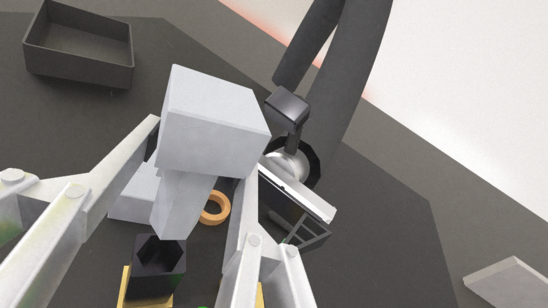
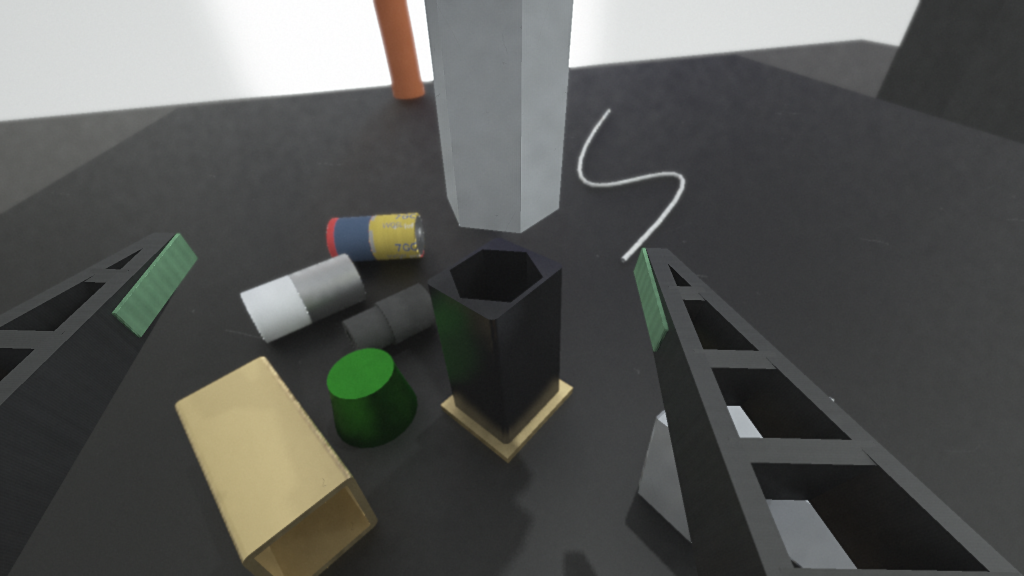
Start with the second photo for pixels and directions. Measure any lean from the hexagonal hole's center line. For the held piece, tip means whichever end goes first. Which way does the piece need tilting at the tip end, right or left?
Right
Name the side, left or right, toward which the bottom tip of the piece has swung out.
left
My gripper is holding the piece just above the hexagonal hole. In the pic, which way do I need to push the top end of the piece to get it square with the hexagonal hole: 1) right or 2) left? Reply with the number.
2
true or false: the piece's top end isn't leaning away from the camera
true
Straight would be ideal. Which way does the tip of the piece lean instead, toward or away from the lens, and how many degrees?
Away from the lens, 3°
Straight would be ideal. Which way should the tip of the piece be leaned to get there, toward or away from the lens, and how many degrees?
Toward the lens, 3°
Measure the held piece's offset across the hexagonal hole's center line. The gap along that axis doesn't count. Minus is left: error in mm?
4 mm
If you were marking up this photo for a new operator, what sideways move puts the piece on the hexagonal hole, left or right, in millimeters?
Left, 4 mm
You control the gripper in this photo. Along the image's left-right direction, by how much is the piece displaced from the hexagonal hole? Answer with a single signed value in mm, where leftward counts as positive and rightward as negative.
-4 mm
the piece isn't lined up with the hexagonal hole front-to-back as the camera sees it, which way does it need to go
back, away from the camera
